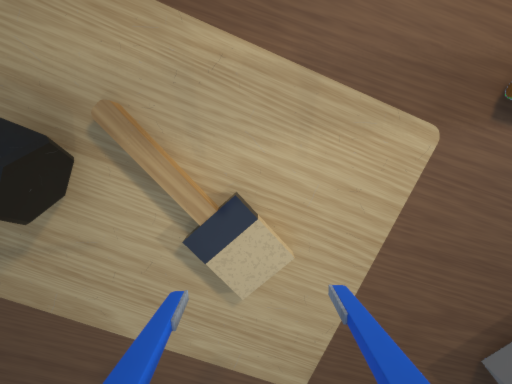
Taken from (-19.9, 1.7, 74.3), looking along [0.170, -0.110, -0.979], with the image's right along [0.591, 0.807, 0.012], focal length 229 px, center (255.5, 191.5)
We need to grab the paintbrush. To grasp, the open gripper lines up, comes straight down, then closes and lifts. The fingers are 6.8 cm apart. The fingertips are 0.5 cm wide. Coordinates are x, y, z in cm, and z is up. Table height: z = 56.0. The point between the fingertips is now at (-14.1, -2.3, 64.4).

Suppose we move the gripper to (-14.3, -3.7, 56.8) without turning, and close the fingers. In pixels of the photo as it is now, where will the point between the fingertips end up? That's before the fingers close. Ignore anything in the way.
(241, 241)

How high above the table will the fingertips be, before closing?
0.8 cm

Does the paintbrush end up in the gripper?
No
